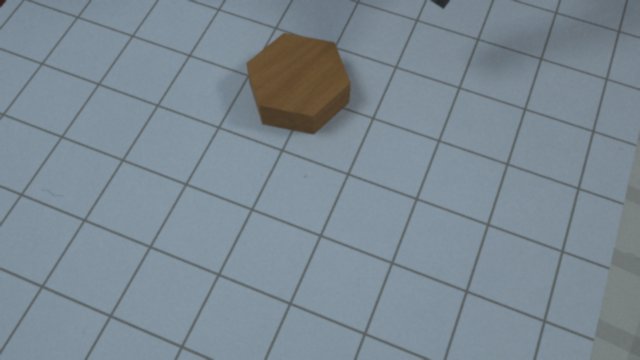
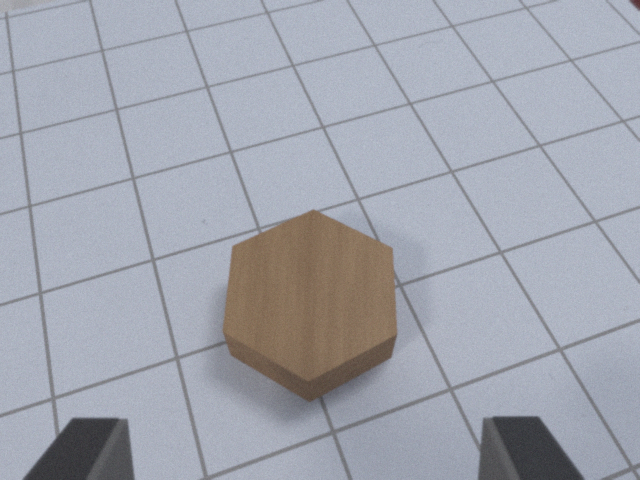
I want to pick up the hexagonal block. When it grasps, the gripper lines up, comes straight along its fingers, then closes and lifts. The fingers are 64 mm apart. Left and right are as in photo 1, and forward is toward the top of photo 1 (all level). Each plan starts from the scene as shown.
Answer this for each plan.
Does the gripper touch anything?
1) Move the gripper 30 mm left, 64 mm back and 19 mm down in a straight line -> No.
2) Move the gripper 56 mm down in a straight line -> Yes.
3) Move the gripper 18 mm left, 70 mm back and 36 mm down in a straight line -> Yes.
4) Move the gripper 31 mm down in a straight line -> No.
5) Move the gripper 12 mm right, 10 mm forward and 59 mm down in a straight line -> Yes.
